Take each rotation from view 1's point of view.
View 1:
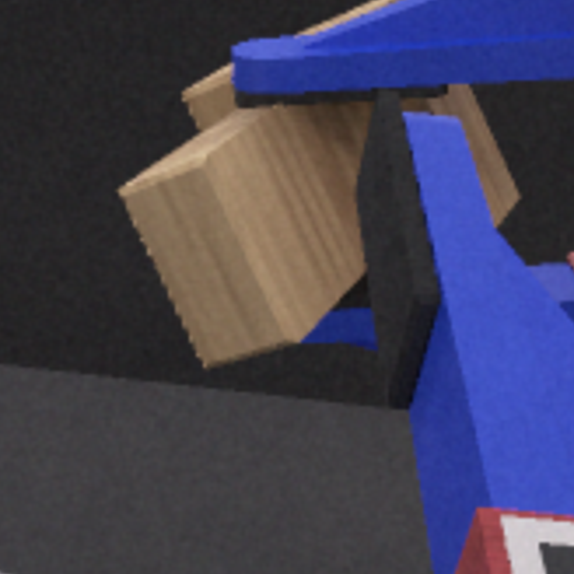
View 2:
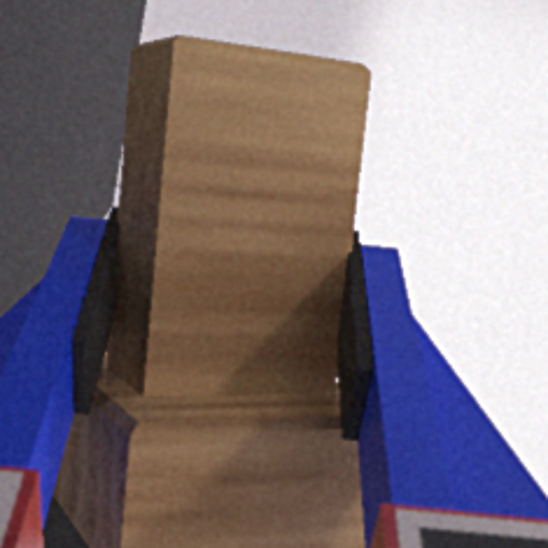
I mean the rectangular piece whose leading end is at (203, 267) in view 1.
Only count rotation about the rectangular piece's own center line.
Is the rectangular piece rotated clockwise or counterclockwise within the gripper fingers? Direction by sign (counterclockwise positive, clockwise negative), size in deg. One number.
25
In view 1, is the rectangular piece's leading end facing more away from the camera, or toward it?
toward
